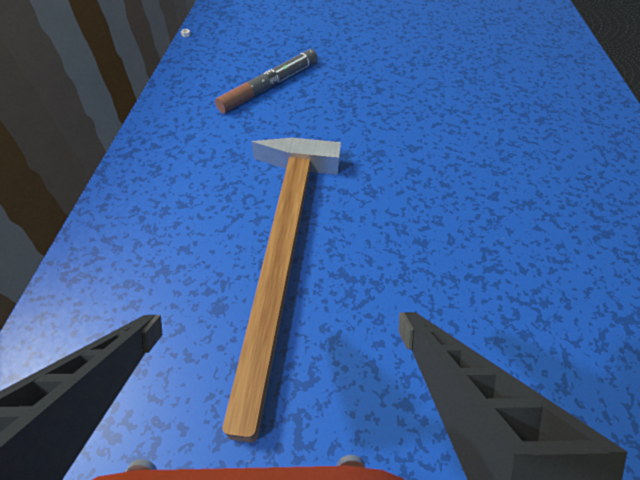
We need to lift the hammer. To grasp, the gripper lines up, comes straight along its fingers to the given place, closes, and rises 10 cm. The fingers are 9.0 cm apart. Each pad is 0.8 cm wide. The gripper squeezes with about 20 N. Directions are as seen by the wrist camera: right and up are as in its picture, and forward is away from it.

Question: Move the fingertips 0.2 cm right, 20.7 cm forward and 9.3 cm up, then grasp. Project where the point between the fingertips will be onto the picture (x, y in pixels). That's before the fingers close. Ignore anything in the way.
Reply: [305, 171]

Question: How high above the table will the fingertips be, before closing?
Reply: 1.1 cm

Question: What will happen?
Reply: It's held firmly, and lifts cleanly.
